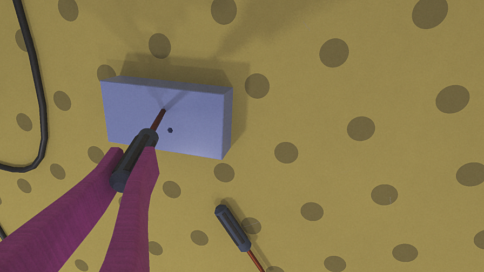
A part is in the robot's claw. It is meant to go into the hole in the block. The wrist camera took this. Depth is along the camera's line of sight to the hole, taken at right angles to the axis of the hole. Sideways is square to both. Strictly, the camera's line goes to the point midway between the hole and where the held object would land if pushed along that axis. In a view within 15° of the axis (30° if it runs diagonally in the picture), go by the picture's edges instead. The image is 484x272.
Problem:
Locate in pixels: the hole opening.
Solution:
[170, 130]
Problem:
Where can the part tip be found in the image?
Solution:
[163, 110]
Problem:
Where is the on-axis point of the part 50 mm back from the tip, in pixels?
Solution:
[140, 151]
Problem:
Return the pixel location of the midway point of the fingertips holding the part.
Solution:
[136, 159]
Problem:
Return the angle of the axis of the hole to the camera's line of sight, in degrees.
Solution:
34 deg
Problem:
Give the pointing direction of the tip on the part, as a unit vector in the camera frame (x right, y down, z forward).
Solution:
[-0.01, -0.49, 0.87]
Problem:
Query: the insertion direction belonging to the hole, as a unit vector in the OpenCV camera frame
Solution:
[0.23, -0.35, 0.91]
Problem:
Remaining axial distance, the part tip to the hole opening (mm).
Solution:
0.5 mm
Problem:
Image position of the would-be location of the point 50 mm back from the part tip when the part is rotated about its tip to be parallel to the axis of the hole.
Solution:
[114, 137]
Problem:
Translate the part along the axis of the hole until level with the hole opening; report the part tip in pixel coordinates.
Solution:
[163, 110]
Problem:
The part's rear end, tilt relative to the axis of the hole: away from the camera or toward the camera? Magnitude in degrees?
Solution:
Toward, 8 deg
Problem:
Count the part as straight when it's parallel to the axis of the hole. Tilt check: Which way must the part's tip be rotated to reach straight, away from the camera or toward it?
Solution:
The tip must be rotated 8° toward the camera.
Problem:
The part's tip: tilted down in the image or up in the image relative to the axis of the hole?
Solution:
Up
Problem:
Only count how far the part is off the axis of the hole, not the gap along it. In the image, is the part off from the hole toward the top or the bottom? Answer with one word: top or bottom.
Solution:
top
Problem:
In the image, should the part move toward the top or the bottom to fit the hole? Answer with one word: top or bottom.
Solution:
bottom
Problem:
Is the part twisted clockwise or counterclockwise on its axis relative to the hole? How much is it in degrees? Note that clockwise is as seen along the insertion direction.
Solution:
Can't tell exactly from this view: probably between 19 deg clockwise and 32 deg counterclockwise. A closer look or another angle would help.
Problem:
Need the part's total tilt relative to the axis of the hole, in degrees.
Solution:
16 deg
